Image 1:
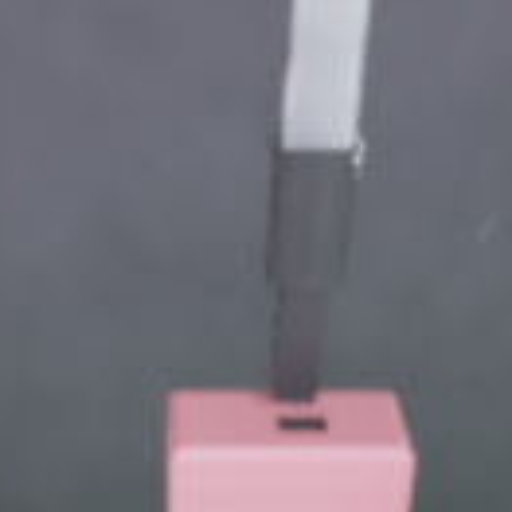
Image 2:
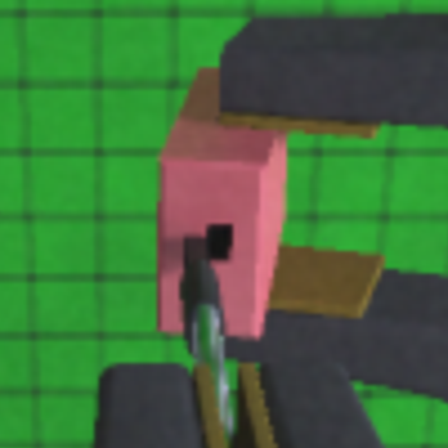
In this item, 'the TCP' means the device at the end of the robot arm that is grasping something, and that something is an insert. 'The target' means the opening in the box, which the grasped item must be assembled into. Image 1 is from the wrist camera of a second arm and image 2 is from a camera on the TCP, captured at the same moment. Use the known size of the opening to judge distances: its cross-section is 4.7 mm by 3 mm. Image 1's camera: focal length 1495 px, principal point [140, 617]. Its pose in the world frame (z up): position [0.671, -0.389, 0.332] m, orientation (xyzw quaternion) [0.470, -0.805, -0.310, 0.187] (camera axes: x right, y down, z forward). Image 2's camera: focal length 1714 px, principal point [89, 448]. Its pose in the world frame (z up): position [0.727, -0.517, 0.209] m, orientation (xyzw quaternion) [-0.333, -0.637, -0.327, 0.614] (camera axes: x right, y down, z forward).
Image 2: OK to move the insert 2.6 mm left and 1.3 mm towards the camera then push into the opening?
Not yet. That move goes the wrong way. Tilt the insert's rear end 9° left and 2° away from the camera, pivoting on its tip. Shift the insert 2.6 mm right and 1.3 mm towards the camera. Then push it straight in.
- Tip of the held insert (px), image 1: [293, 396]
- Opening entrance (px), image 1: [301, 424]
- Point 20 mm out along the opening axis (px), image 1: [317, 214]
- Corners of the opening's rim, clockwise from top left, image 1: [275, 416], [325, 417], [329, 432], [277, 432]
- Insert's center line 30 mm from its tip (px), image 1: [322, 87]
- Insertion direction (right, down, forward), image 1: [0.00, 0.82, 0.57]
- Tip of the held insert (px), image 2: [193, 250]
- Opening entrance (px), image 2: [219, 242]
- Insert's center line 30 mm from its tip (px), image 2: [207, 349]
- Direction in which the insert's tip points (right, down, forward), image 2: [0.01, -0.44, 0.90]
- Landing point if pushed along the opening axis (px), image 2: [195, 246]
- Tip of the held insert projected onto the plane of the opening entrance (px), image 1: [292, 410]
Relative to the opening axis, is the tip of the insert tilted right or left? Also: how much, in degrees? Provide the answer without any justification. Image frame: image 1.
Left, 1°
